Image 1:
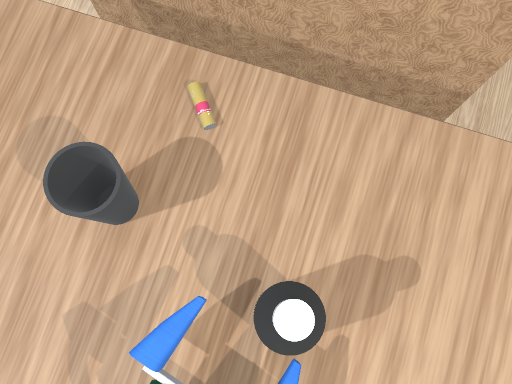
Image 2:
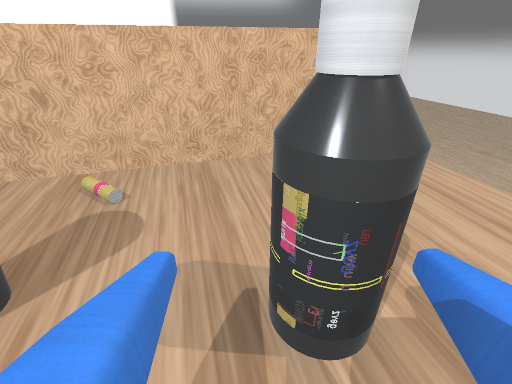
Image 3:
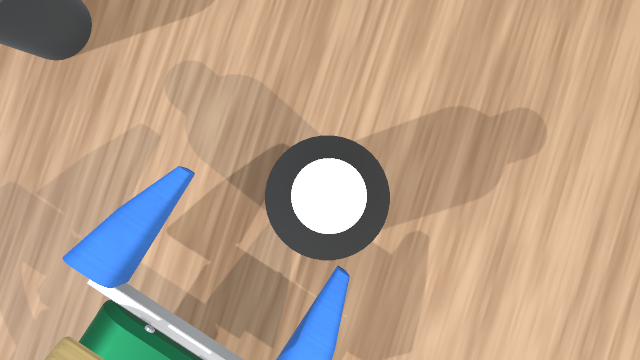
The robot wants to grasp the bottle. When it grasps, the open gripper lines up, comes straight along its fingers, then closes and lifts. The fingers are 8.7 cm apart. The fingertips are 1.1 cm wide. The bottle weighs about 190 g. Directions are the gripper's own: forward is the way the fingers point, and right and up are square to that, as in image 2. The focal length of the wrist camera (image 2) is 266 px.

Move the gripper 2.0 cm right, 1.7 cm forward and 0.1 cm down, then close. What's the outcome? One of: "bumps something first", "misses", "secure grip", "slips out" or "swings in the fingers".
secure grip
